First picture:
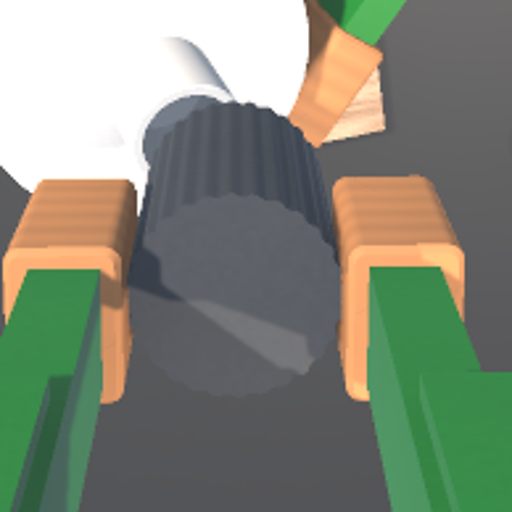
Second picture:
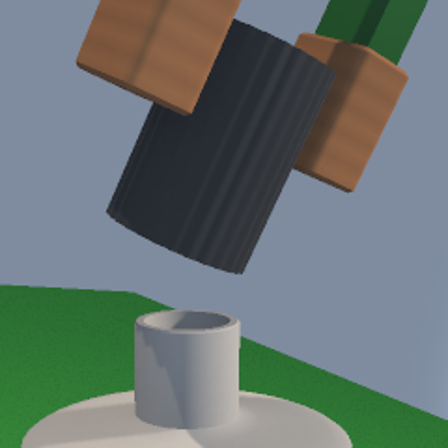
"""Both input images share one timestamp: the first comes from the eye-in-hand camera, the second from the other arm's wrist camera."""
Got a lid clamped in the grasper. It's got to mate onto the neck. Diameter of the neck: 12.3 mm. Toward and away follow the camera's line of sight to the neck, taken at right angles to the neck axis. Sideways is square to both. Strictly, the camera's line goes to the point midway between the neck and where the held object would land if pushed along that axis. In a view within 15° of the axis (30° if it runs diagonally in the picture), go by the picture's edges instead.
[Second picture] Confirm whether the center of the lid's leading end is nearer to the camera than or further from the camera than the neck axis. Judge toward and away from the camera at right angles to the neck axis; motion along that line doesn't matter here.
Nearer
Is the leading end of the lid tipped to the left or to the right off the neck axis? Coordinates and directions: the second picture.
Left
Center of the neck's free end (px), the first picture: (189, 137)
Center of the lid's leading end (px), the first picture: (234, 185)
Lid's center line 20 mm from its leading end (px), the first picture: (235, 276)
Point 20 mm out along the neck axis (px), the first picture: (258, 254)
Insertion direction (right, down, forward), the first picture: [-0.36, -0.40, 0.85]
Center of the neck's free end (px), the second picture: (186, 320)
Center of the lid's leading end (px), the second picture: (175, 241)
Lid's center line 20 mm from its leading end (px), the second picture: (250, 75)
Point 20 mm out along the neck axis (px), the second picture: (187, 145)
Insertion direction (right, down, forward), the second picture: [0.00, 0.98, 0.19]
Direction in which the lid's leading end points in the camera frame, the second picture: [-0.41, 0.89, 0.18]
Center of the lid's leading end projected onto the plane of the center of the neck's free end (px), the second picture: (175, 321)
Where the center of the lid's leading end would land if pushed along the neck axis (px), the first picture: (204, 135)
